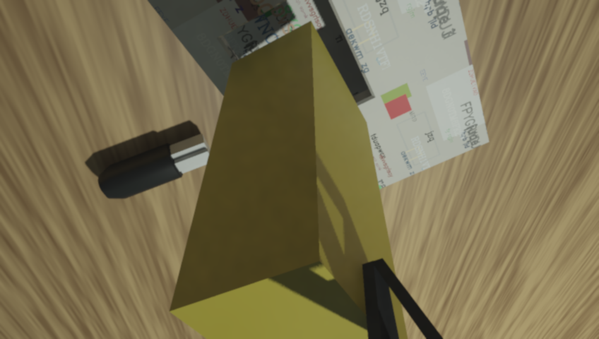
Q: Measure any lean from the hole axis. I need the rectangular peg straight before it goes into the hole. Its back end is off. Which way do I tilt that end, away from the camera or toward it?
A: Away from the camera.
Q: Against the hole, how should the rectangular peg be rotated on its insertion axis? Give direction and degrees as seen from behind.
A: Clockwise 3°
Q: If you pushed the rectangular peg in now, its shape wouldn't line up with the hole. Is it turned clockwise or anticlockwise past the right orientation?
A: It's turned anticlockwise past it.
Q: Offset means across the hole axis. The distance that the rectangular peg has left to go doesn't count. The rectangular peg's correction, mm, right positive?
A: 2.1 mm
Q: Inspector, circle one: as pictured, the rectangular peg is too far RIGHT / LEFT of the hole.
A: Left
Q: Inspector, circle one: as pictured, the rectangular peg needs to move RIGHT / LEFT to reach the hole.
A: Right
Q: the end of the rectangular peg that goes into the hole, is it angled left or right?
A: right
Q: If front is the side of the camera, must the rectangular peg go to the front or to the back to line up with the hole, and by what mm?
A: To the front, 4.2 mm.
